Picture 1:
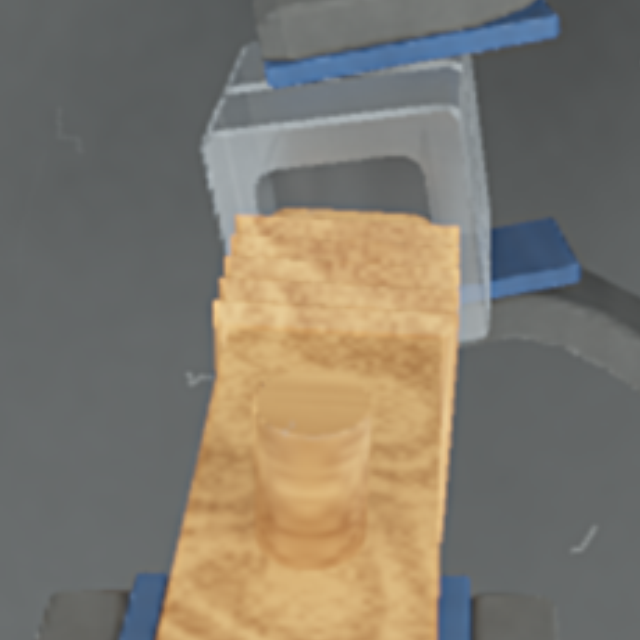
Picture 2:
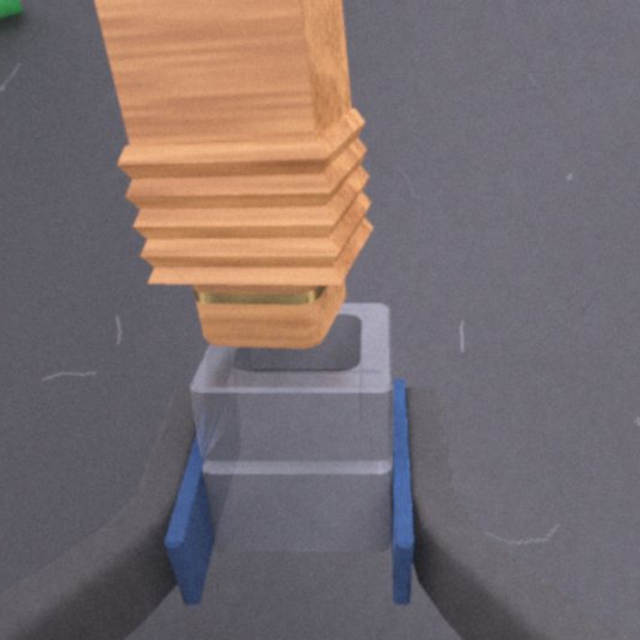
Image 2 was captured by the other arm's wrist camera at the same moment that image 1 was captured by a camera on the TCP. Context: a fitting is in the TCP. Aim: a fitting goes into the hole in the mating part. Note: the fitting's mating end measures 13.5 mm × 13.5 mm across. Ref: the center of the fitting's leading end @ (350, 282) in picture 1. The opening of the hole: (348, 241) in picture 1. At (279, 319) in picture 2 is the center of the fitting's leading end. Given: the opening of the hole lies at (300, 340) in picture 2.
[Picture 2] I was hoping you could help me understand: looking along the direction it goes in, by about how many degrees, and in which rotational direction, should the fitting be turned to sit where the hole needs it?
11° counterclockwise
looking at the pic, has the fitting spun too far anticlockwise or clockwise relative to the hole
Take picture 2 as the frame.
clockwise
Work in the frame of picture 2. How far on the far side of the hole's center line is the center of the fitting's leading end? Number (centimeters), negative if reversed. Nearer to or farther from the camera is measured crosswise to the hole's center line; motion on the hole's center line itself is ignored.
0.04
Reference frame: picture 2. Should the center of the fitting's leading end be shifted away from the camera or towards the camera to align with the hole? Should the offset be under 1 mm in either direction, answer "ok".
ok
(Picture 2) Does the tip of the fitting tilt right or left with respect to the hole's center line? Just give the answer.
Right
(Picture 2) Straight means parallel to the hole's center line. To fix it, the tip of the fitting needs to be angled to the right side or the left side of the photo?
It needs to be angled to the left side.
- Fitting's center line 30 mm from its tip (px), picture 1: (323, 520)
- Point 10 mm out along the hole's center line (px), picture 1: (338, 298)
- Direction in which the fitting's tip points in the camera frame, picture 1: [0.04, -0.60, 0.80]
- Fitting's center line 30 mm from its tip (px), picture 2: (232, 30)
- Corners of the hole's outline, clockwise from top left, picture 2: (250, 314), (362, 314), (360, 371), (228, 371)
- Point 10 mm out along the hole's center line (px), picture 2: (296, 258)
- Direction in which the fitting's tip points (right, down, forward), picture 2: [0.08, 0.89, 0.45]
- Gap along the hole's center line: 0.27 cm
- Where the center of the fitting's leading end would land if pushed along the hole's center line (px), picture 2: (280, 340)
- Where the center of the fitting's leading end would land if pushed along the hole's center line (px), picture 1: (352, 267)
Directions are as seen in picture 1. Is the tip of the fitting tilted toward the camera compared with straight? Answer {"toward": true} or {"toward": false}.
{"toward": true}
